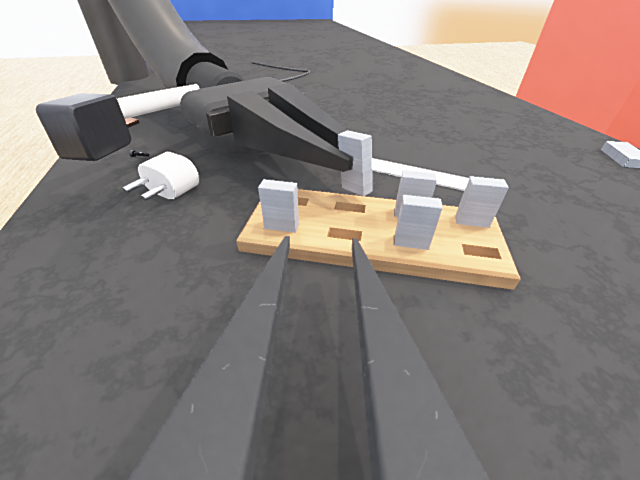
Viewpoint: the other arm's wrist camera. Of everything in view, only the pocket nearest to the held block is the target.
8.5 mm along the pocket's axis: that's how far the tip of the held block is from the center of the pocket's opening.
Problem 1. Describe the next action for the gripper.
Swing the held block's back end 8° to the right and 4° nearer to the camera, pivoting on its tip. Turn it 38° anticlockwise, as seen from its back end. Shift the held block 3.5 mm to the left and 8.3 mm nearer to the camera. Then push it straight in.
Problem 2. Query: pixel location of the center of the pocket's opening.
[350, 207]
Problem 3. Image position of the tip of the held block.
[357, 190]
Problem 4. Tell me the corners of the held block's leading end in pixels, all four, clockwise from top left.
[342, 188], [351, 183], [372, 191], [363, 196]
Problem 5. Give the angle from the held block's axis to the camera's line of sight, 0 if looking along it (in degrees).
62°
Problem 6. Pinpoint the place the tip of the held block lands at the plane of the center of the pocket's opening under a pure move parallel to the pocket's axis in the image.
[355, 200]
